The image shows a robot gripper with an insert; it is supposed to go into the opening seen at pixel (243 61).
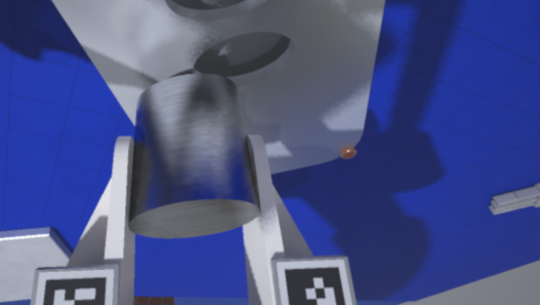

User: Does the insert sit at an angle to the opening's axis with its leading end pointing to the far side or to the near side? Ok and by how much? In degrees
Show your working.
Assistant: If it were straight, the insert would be seen about 46° from end-on
It's seen about 46° from end-on
Its back end leans 46 - 46 = 0°
So: 0 degrees
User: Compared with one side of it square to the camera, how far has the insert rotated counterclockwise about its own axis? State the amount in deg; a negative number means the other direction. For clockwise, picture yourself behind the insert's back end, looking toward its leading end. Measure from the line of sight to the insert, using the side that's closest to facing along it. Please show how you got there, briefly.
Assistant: Across its leading end, its midline runs from (138, 109) to (237, 88)
Square to the camera, that would run from (135, 101) to (237, 96)
So it's rolled about 13° counterclockwise
So: +13
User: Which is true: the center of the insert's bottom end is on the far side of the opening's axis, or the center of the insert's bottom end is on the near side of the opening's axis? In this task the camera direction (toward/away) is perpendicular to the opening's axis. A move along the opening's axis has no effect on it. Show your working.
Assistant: Leading end at (186, 99), opening at (243, 61)
Gap along the axis ≈ 9.2 mm
Pushed straight in, it lands at (184, 79)
Its miss has a component of 6.2 px to the far side
Scale that way ≈ 2.33 px/mm
Offset = 6.2 / 2.33 = 2.7 mm
So: Far side
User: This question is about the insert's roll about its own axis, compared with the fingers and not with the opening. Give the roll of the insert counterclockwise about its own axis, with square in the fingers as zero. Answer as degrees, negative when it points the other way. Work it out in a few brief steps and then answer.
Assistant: Across its leading end, its midline runs from (138, 109) to (237, 88)
Square in the fingers, that would run from (135, 99) to (237, 99)
So it's rolled about 16° counterclockwise
So: +16
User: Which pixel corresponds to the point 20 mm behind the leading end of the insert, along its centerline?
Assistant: (189, 151)
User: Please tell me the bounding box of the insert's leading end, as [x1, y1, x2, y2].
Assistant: [136, 73, 238, 121]
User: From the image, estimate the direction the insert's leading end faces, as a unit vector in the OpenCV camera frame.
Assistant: [-0.06, -0.79, 0.62]
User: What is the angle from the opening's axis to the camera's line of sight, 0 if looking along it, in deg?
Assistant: 41
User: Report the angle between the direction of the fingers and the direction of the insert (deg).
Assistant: 15
